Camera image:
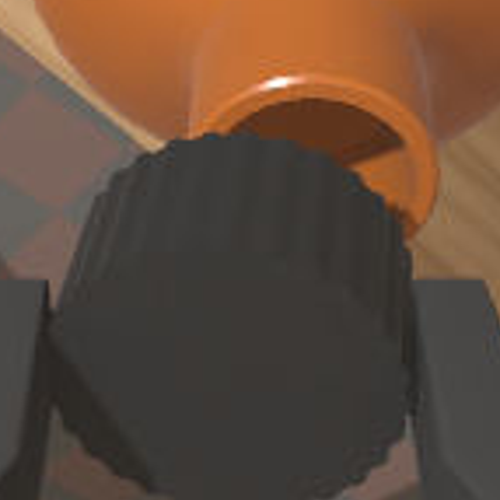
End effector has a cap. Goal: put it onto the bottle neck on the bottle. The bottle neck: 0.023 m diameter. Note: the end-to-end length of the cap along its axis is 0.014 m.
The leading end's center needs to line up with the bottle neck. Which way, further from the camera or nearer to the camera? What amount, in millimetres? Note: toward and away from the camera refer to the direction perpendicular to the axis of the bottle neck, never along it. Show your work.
Leading end at [245, 268], bottle neck at [311, 184]
Gap along the axis ≈ 7.6 mm
Pushed straight on, it lands at [247, 211]
Its miss has a component of 28.1 px further from the camera
Scale that way ≈ 8.61 px/mm
Offset = 28.1 / 8.61 = 3.3 mm
So: 3.3 mm nearer
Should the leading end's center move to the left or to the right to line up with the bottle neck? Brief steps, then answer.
Leading end at [245, 268], bottle neck at [311, 184]
Gap along the axis ≈ 7.6 mm
Pushed straight on, it lands at [247, 211]
Its miss has a component of 63.4 px to the left
Scale that way ≈ 11.06 px/mm
Offset = 63.4 / 11.06 = 5.7 mm
So: right
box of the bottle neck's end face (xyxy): [188, 82, 434, 276]
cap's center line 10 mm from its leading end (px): [230, 350]
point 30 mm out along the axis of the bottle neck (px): [316, 451]
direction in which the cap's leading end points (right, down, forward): [0.12, -0.52, 0.84]
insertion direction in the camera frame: [0.04, -0.54, 0.84]
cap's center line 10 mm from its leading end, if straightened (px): [241, 353]
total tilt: 5 degrees
